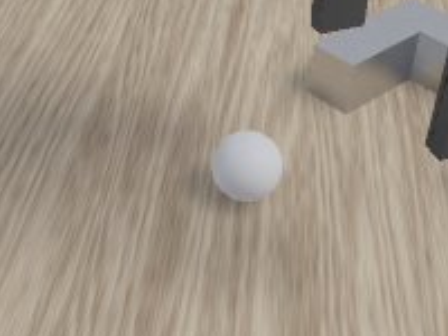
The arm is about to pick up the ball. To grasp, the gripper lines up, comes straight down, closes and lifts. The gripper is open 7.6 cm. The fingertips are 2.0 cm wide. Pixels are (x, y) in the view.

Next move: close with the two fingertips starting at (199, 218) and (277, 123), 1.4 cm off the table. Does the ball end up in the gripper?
Yes
